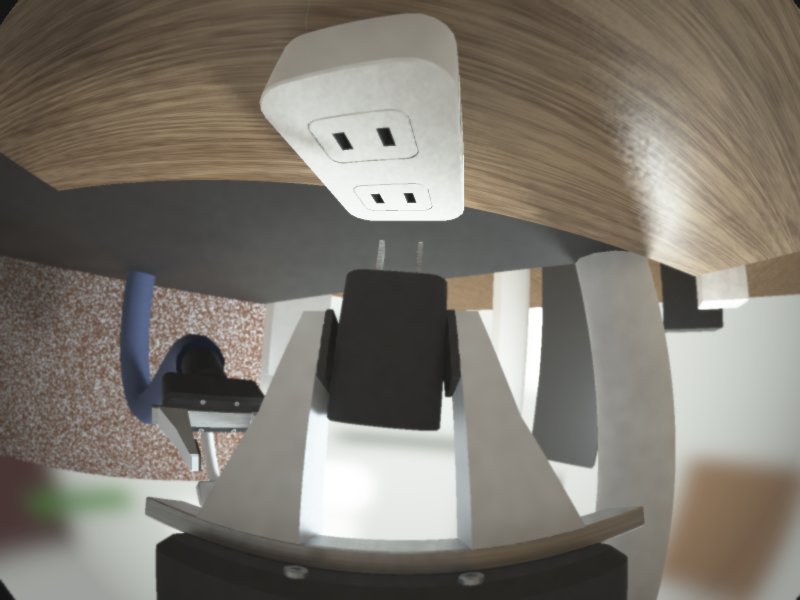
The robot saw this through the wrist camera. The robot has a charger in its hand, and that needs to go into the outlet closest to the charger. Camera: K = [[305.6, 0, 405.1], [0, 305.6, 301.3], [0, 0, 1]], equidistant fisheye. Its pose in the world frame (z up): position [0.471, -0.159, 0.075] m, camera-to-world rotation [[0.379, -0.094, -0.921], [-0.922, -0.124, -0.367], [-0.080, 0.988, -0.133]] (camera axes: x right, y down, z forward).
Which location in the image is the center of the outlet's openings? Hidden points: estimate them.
(393, 198)
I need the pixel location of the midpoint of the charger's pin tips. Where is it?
(401, 245)
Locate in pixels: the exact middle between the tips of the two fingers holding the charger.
(390, 323)
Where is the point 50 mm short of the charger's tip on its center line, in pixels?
(386, 399)
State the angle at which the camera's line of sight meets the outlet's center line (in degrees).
63 degrees
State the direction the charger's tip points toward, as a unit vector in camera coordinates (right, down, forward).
[0.08, -0.94, 0.34]
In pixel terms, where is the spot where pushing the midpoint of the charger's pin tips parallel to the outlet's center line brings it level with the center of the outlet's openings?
(406, 189)
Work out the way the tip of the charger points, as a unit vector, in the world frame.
[-0.20, -0.09, -0.98]
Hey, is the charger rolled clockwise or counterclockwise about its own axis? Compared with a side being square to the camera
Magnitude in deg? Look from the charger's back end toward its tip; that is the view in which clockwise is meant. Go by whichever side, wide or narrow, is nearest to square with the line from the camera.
Counterclockwise, 3 degrees
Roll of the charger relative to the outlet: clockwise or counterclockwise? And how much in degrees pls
Clockwise, 10 degrees
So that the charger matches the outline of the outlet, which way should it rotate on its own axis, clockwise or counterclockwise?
Counterclockwise
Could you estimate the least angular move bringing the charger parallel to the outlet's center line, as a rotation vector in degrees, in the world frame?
[5, -11, 0]
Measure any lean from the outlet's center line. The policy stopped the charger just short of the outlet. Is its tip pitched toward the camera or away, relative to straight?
Its tip is pitched away from the camera.
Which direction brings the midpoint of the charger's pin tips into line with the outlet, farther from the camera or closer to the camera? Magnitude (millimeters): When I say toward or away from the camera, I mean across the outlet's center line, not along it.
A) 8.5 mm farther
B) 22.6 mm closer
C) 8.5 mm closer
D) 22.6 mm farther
A
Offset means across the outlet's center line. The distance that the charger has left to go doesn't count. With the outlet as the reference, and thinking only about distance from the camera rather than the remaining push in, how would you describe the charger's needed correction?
Further from the camera
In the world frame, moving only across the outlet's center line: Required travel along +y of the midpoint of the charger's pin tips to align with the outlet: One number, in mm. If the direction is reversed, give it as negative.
1.4
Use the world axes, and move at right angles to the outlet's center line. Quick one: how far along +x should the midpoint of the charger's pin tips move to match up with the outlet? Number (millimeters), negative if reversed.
-9.4
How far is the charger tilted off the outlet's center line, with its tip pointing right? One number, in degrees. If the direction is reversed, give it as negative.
1
